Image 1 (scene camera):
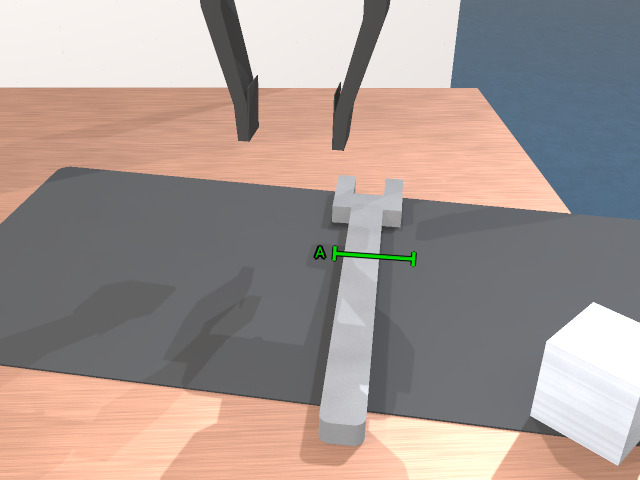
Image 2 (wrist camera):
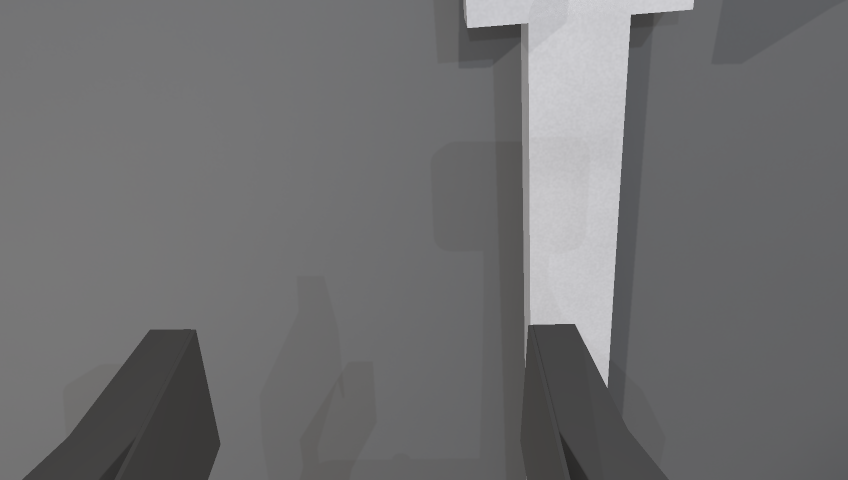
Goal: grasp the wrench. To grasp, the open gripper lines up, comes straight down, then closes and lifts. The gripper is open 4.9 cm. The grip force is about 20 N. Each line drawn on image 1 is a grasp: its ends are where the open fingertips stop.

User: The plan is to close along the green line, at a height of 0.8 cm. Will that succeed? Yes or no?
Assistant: Yes
